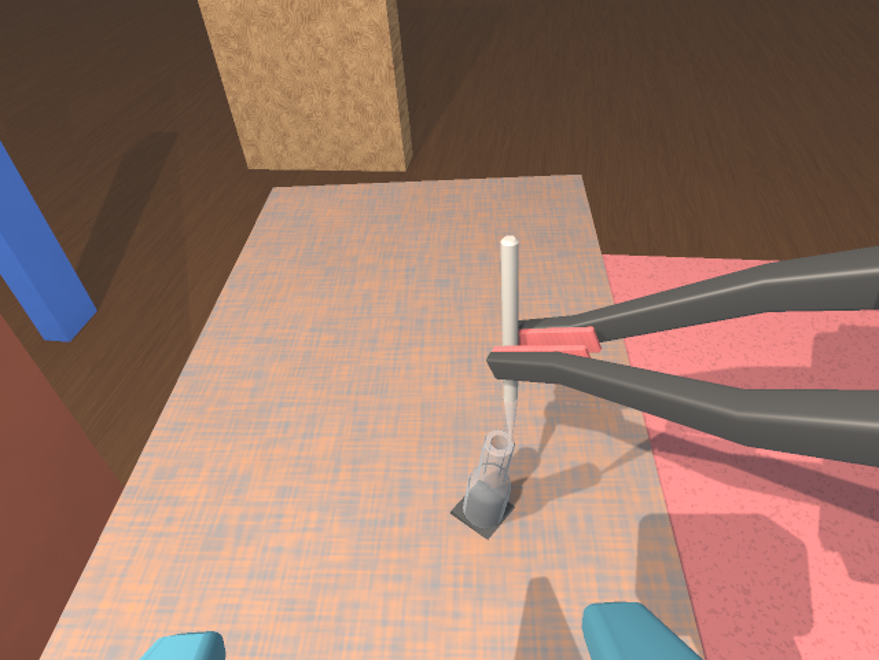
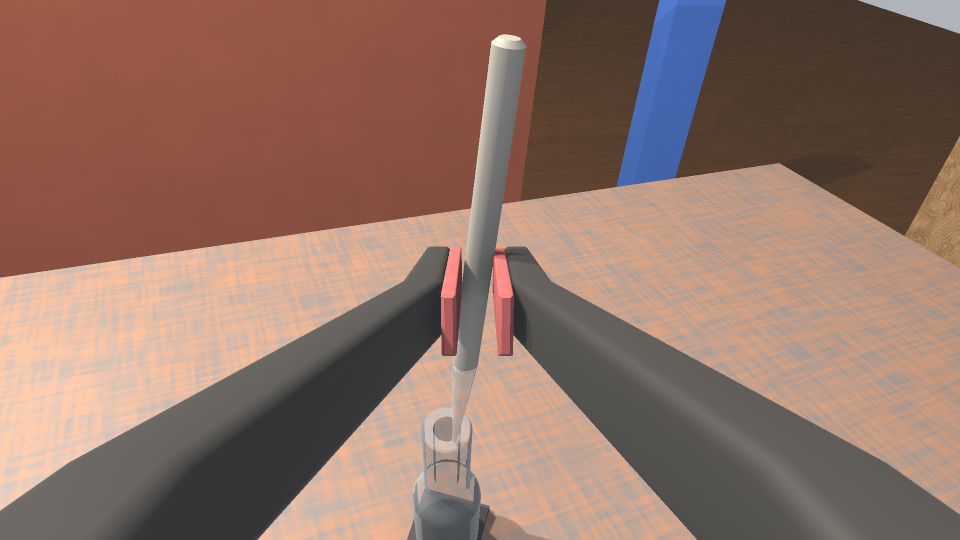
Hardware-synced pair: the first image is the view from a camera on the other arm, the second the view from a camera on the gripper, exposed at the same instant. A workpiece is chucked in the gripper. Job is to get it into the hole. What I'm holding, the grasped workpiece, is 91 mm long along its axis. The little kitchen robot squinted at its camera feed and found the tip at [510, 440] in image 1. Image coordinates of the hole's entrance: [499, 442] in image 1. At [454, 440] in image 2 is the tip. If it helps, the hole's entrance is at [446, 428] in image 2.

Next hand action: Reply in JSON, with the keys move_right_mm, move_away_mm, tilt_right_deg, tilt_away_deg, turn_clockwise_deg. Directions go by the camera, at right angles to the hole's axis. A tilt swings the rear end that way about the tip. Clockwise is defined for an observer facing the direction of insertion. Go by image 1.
{"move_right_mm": -4.1, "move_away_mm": -1.3, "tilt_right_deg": 10, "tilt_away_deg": -6, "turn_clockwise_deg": 0}
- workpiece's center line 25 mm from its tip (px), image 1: [510, 395]
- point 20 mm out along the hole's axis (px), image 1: [506, 413]
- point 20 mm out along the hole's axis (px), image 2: [446, 379]
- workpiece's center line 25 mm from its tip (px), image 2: [465, 360]
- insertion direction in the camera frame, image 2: [-0.03, 0.71, 0.70]
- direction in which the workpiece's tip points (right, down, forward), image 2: [-0.11, 0.82, 0.56]
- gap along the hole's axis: 1.3 mm
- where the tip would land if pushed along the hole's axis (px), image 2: [454, 443]
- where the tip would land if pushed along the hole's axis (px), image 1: [510, 442]
